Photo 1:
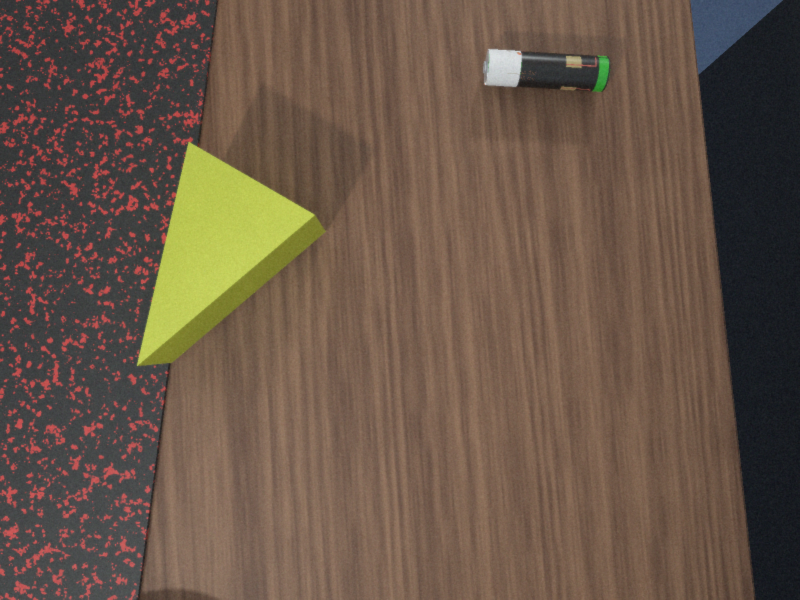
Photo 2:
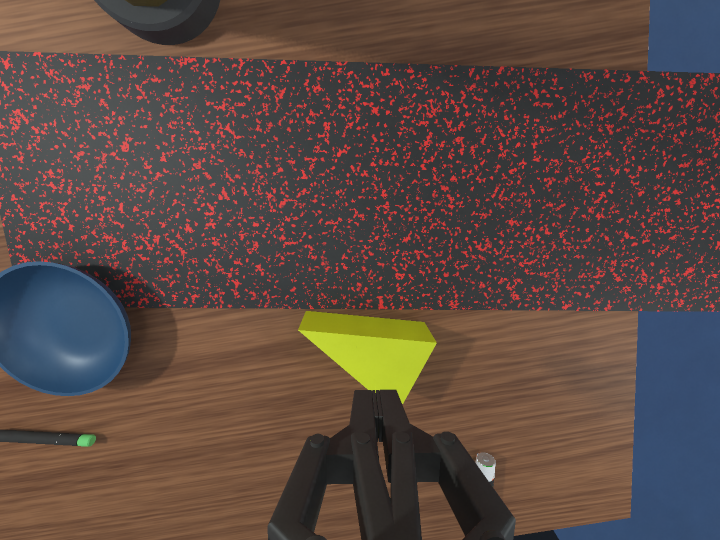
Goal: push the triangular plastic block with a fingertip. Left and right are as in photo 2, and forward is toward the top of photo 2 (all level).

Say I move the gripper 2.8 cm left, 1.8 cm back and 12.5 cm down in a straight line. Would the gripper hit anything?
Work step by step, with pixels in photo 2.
Path of the gripper's tip: (375, 401) to (330, 327)
Height above the table: 14.9 cm to 2.5 cm
After 11.1 cm, a finger hits the triangular plastic block at (334, 333).
Answer: Yes.
